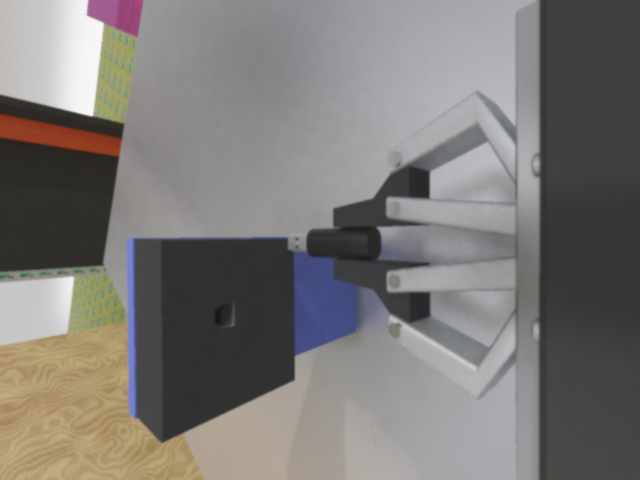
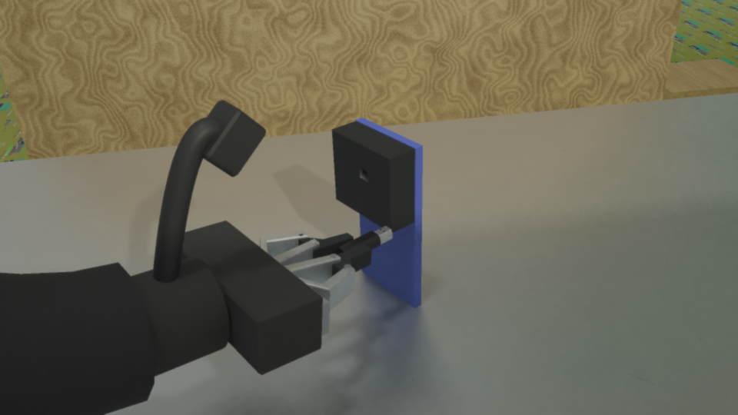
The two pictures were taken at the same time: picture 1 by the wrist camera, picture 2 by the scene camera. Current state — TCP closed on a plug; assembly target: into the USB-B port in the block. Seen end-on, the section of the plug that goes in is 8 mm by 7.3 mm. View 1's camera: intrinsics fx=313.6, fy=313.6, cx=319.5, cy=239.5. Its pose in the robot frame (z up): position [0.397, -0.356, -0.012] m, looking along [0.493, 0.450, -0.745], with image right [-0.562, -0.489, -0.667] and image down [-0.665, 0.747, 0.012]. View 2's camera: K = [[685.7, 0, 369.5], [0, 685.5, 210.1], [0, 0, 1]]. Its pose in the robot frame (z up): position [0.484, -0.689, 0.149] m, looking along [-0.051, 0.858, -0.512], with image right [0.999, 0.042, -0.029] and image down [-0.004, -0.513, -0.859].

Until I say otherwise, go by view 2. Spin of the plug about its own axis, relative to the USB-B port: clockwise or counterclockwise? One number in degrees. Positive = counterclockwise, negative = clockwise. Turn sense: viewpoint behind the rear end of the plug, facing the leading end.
0.0
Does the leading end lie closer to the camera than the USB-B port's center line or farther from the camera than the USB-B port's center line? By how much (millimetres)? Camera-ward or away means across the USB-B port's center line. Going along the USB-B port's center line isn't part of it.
0.4 mm closer
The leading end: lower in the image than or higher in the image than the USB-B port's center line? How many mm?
43.4 mm lower
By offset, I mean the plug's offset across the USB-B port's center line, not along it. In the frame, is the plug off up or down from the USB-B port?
down
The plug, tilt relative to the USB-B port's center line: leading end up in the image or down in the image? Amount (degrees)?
1.2 degrees up
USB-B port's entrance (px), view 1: [225, 316]
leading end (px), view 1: [293, 242]
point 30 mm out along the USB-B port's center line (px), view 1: [278, 332]
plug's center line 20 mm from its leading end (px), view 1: [328, 243]
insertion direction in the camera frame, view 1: [-0.74, 0.00, 0.67]
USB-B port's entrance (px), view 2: [363, 174]
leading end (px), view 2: [388, 231]
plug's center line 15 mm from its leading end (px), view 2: [372, 239]
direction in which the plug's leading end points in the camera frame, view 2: [0.77, -0.37, 0.52]
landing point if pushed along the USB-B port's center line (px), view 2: [389, 231]
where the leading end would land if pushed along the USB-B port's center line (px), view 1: [293, 242]
